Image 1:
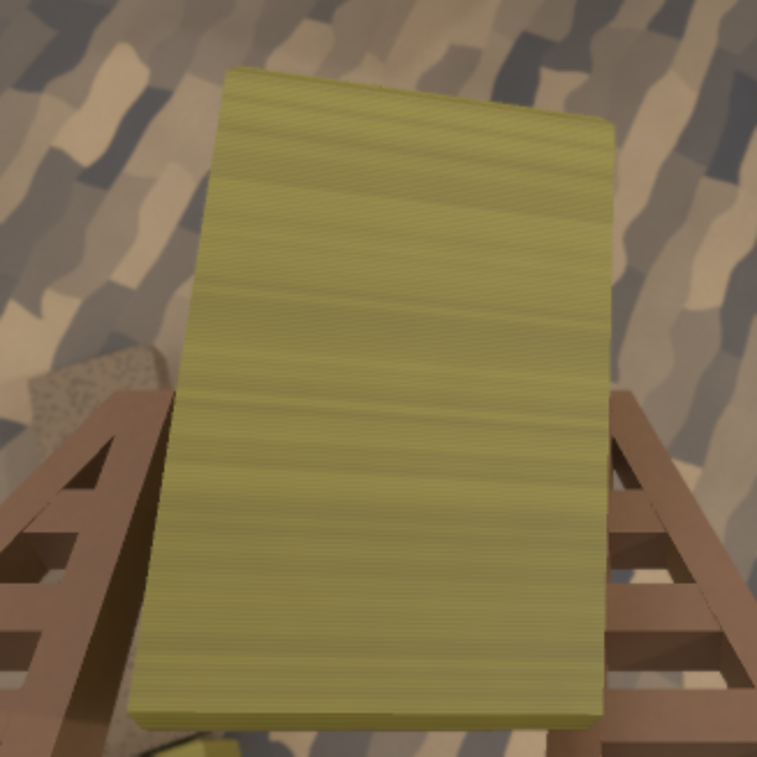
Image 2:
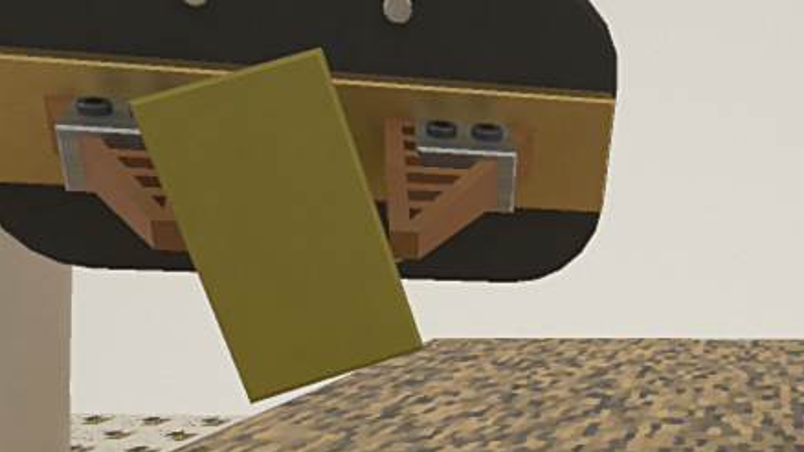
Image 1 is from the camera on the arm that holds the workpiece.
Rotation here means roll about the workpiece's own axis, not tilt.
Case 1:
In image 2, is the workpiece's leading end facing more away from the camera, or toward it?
toward

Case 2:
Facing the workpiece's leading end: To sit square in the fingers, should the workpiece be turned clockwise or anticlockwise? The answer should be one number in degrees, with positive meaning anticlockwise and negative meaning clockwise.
-19

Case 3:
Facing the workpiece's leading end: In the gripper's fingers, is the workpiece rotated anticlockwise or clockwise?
anticlockwise

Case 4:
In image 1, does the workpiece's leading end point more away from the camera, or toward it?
away
